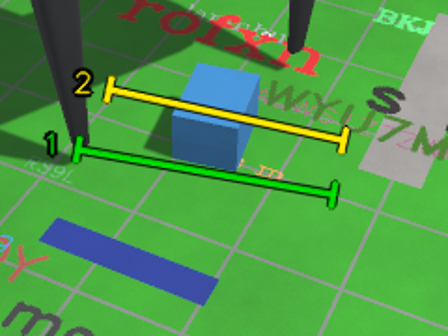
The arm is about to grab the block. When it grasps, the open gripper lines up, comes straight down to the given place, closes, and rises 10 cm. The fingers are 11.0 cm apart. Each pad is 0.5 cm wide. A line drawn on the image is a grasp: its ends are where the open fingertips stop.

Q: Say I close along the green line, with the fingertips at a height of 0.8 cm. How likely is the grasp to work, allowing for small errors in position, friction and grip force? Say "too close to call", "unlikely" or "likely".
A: unlikely
